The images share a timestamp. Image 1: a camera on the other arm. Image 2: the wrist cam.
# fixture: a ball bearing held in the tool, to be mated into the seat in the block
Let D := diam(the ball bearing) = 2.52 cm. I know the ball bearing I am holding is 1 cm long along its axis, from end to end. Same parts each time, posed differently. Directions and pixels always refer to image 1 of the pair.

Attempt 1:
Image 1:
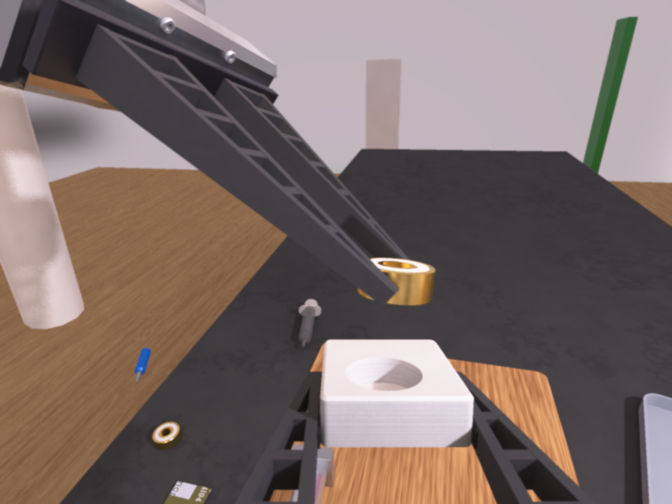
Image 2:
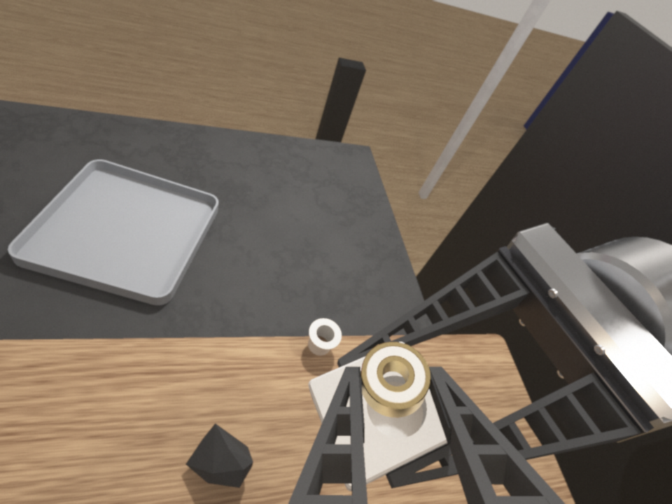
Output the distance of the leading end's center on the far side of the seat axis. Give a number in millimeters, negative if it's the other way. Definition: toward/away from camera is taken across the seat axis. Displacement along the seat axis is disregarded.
3

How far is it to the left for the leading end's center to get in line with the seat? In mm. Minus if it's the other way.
3

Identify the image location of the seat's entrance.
(383, 372)

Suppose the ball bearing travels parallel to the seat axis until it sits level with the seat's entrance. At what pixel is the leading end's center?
(392, 368)

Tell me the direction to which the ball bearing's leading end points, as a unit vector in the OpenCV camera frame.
[-0.08, 0.98, 0.17]

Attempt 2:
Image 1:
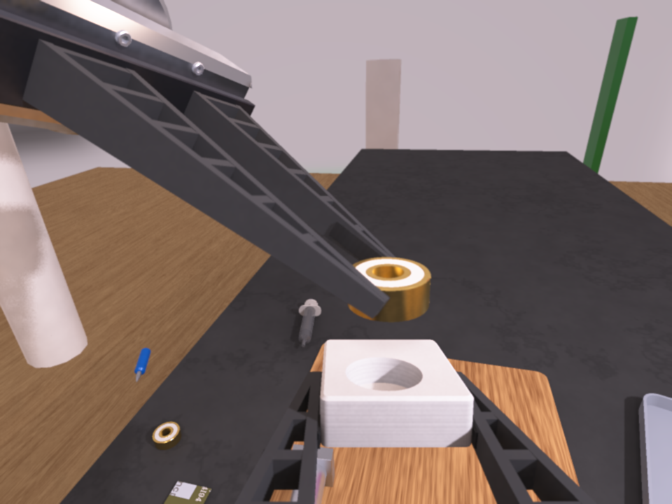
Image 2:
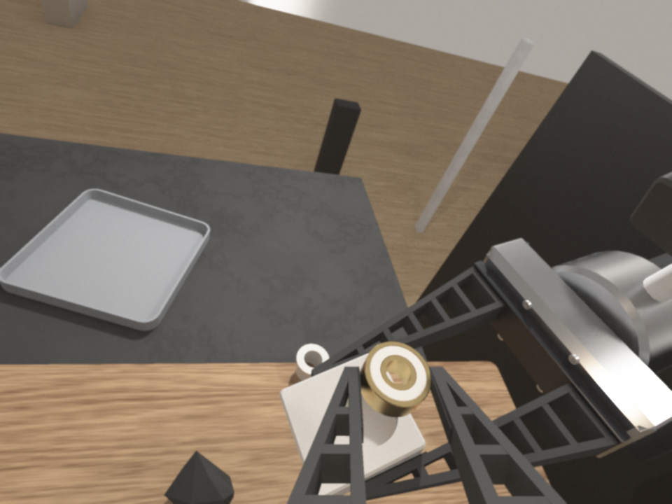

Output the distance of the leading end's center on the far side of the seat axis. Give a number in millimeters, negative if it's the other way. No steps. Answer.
-8

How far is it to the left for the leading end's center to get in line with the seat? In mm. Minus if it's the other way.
1

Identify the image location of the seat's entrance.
(383, 372)

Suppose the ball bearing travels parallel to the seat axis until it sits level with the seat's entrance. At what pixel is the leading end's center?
(386, 384)

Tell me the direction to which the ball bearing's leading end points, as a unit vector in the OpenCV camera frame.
[0.03, 0.94, 0.34]

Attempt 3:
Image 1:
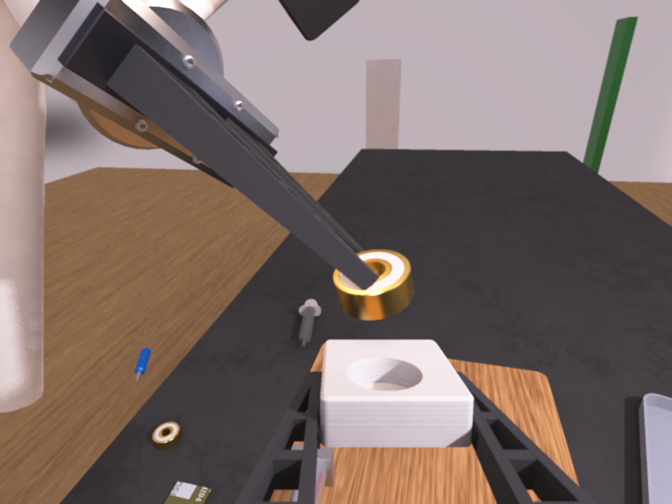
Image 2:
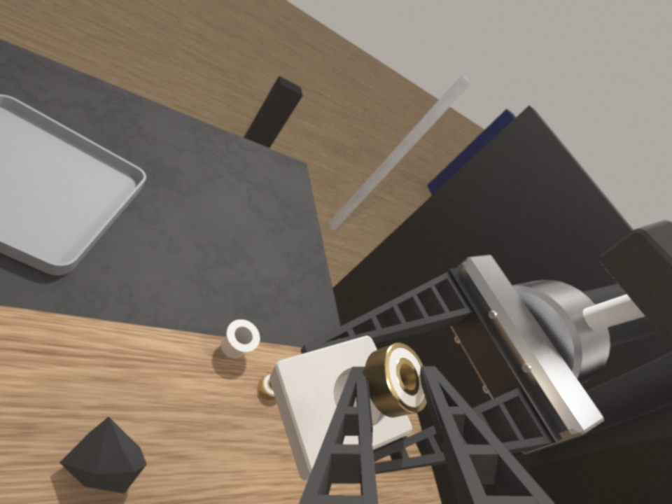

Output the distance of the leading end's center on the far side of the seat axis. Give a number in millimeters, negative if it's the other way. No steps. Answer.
1

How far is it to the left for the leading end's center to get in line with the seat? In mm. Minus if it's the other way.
-3

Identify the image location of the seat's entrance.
(383, 372)

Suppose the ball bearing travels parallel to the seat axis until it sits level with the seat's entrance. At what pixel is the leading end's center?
(374, 371)

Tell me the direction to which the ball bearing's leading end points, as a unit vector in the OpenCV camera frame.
[0.20, 0.84, 0.51]

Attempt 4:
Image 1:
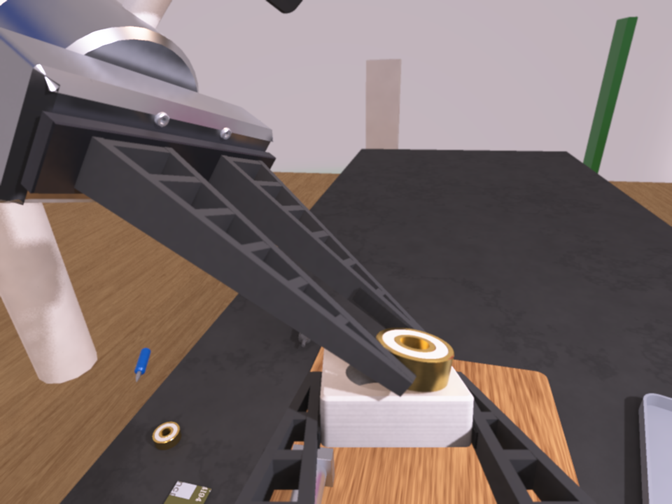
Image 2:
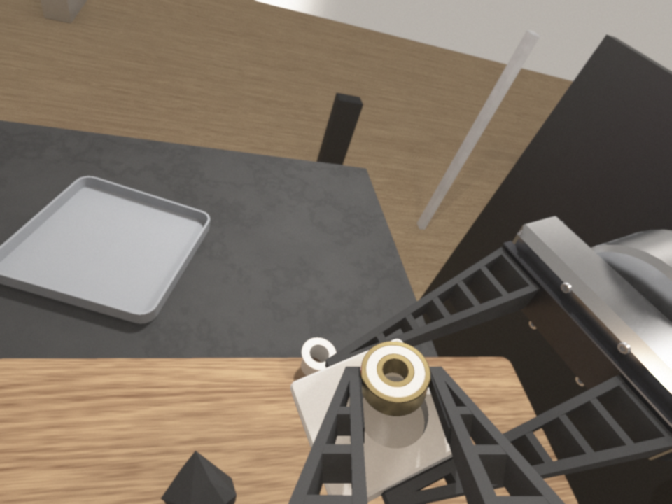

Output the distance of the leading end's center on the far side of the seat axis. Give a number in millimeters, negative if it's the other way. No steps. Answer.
-3

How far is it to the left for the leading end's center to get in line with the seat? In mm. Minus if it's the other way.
9

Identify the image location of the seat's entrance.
(383, 372)

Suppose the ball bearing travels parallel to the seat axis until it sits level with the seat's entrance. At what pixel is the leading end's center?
(409, 378)

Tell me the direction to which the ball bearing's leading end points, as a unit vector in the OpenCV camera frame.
[-0.14, 0.97, 0.19]
